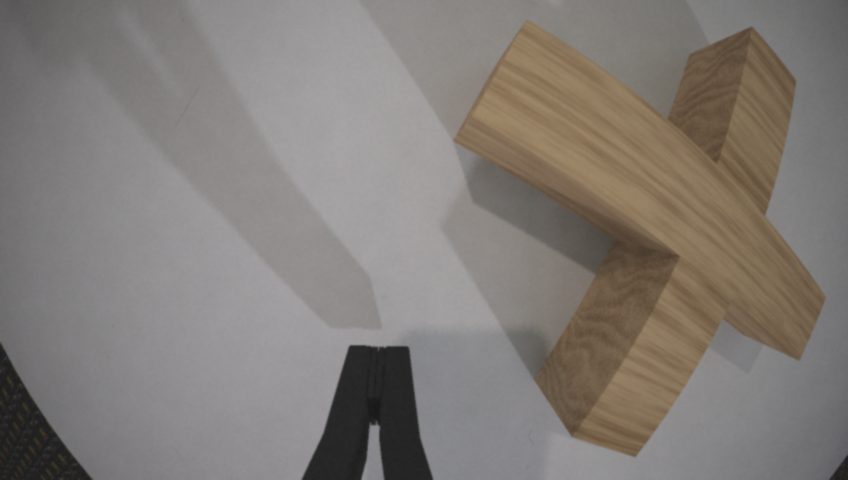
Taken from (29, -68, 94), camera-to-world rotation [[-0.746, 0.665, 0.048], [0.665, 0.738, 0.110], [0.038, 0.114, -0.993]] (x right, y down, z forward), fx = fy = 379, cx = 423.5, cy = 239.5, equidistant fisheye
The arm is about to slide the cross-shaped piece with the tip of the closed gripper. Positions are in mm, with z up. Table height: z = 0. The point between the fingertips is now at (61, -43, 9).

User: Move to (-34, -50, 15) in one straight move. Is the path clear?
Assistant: No.

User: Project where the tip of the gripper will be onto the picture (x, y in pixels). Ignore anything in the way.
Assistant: (649, 89)

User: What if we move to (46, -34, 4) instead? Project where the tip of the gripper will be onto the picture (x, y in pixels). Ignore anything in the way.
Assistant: (447, 341)
